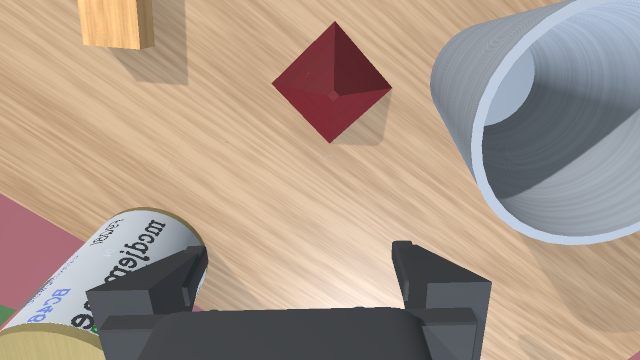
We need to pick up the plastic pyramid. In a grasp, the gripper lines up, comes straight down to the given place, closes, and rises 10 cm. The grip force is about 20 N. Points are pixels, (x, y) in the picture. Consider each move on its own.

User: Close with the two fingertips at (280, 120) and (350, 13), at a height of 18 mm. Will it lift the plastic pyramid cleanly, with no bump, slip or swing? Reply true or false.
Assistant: false

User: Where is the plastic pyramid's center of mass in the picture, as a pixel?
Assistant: (332, 88)

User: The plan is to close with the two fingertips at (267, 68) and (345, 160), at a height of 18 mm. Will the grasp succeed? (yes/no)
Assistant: no
